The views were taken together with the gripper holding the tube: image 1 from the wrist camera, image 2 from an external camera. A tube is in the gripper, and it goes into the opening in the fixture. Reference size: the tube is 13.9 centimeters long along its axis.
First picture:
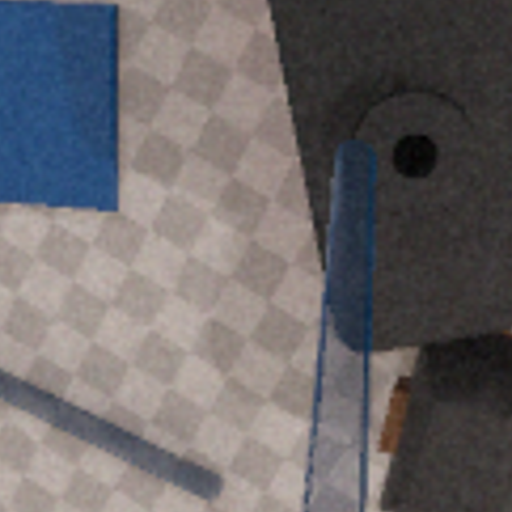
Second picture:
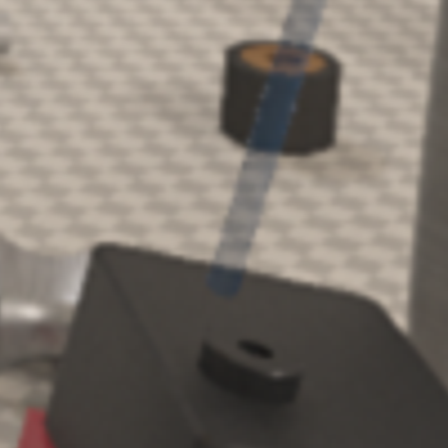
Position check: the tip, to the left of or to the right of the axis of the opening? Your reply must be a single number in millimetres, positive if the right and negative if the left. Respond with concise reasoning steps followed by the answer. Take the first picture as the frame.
Tip at (355, 158), opening at (415, 156)
Gap along the axis ≈ 8.5 mm
Pushed straight in, it lands at (355, 146)
Its miss has a component of 59.7 px to the left
Scale that way ≈ 7.27 px/mm
Offset = 59.7 / 7.27 = 8.2 mm
So: -8.2
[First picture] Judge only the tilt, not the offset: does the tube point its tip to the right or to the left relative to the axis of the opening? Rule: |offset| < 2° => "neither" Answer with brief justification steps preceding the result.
Tip at (355, 158)
50 mm back along its center line: (345, 328)
If it were straight, that would be at (353, 254)
The difference has a component of 7.3 px to the left
At about 9.81 px/mm, that's 7.3 / 9.81 = 0.7 mm
Its tail end leans asin(0.7 / 50) = 1° that way, so its tip points to the right
So: neither
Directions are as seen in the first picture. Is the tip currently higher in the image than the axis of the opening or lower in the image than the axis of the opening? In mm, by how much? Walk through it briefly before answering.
Tip at (355, 158), opening at (415, 156)
Gap along the axis ≈ 8.5 mm
Pushed straight in, it lands at (355, 146)
Its miss has a component of 9.0 px toward the top of the picture
Scale that way ≈ 7.14 px/mm
Offset = 9.0 / 7.14 = 1.3 mm
So: Higher, 1.3 mm
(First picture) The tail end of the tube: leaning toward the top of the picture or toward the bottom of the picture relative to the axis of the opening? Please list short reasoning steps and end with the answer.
Tip at (355, 158)
50 mm back along its center line: (345, 328)
If it were straight, that would be at (353, 254)
The difference has a component of 76.3 px toward the bottom of the picture
At about 9.43 px/mm, that's 76.3 / 9.43 = 8.1 mm
Its tail end leans asin(8.1 / 50) = 9° that way, so its tip points toward the top of the picture
So: Down
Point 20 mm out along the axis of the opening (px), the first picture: (420, 187)
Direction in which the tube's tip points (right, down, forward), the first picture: [0.06, -0.43, 0.90]
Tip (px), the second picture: (221, 288)
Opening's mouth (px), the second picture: (255, 349)
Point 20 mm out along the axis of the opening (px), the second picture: (286, 241)
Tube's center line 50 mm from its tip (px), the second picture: (298, 33)
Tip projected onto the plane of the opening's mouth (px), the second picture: (208, 333)
